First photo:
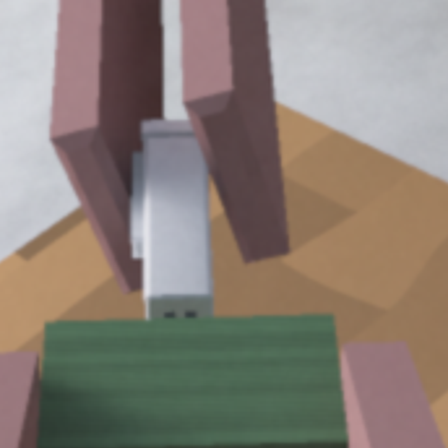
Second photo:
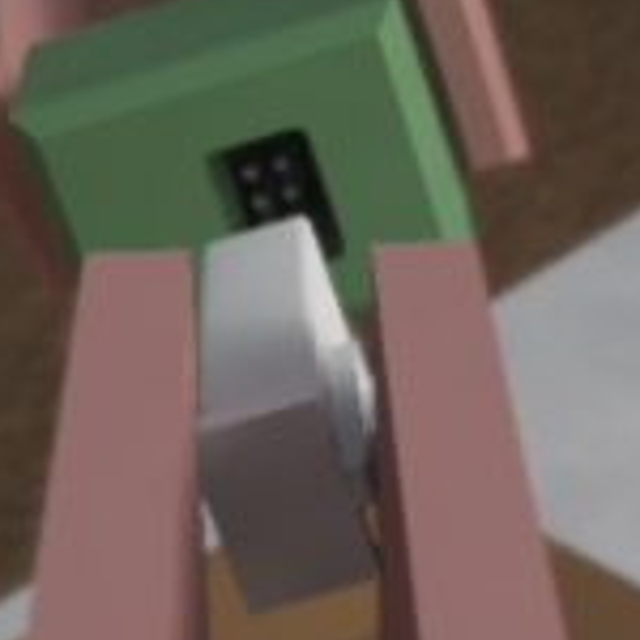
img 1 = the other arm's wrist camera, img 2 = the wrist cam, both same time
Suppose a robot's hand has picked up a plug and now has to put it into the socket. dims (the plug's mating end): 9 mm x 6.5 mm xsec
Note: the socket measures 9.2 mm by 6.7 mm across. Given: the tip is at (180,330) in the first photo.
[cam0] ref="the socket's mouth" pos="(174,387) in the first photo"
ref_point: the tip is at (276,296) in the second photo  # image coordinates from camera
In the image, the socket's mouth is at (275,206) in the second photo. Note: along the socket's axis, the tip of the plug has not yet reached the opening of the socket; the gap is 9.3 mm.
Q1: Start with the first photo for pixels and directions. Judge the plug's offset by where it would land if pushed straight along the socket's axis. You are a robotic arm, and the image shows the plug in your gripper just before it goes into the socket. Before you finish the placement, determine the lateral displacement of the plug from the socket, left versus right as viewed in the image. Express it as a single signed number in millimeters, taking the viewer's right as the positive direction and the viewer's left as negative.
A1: +0.7 mm
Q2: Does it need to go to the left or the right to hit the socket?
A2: left
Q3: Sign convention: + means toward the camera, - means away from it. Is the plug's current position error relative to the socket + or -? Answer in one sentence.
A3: The error is -.
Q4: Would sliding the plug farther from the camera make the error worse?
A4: Yes
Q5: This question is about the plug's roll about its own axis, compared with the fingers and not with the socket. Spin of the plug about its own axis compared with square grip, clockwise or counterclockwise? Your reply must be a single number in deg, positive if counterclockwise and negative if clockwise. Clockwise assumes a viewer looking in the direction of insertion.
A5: 16.3
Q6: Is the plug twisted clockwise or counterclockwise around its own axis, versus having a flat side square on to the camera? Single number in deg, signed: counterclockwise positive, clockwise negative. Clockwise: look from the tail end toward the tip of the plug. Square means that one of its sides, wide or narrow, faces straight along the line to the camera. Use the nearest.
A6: -0.5
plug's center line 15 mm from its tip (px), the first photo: (178,228)
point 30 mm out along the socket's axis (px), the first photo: (170,179)
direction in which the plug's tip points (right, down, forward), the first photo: [0.03, 0.74, -0.67]
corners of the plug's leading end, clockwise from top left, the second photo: (199,245), (305,212), (352,346), (248,377)
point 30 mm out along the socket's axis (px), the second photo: (282,420)
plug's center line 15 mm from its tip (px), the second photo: (280,407)
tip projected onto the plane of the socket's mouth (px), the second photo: (275,237)
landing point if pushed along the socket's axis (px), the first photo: (181,401)
